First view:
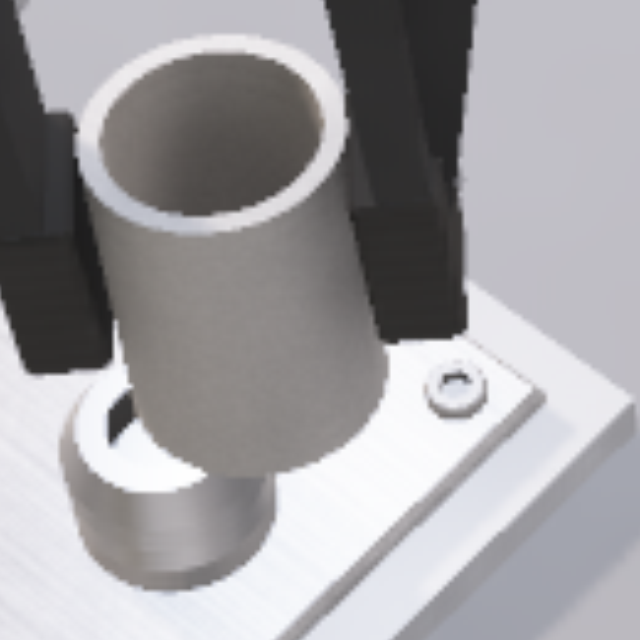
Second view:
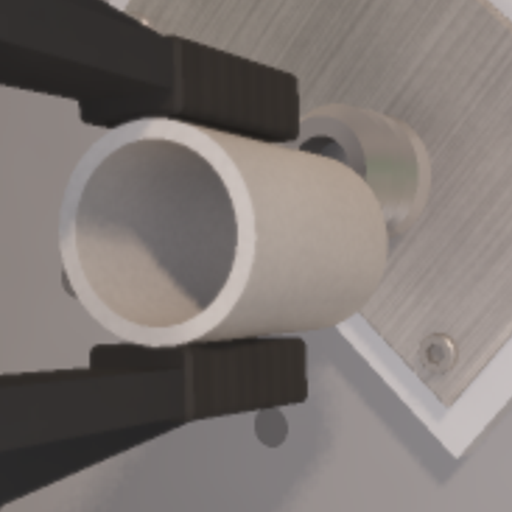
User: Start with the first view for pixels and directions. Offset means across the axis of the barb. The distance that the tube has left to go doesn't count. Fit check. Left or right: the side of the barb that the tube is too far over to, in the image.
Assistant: Right
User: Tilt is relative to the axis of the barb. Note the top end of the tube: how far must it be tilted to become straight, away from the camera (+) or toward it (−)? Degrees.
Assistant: -8°
